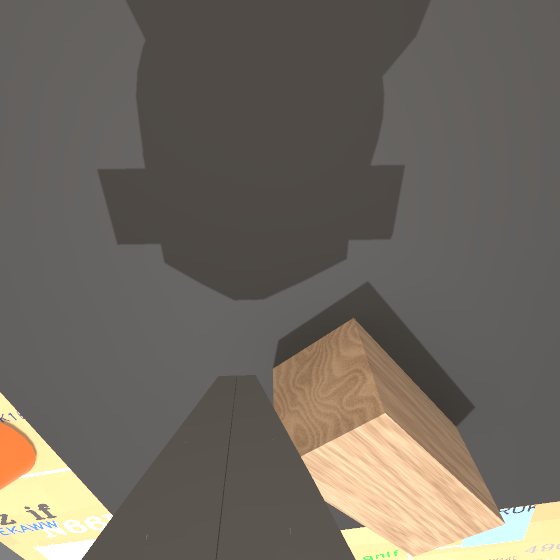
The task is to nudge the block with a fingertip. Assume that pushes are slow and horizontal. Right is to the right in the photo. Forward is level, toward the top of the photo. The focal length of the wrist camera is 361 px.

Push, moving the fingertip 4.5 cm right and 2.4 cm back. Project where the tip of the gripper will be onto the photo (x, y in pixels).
(377, 434)

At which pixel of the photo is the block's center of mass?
(385, 443)

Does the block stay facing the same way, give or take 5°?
No

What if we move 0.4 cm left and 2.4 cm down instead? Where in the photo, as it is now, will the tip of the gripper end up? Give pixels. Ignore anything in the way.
(231, 339)

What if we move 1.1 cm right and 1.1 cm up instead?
(276, 420)

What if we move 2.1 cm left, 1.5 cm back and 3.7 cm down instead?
(193, 345)

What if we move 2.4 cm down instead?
(243, 337)

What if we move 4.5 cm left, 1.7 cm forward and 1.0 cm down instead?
(84, 329)

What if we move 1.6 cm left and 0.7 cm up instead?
(179, 412)

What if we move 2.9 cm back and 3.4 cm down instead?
(246, 374)
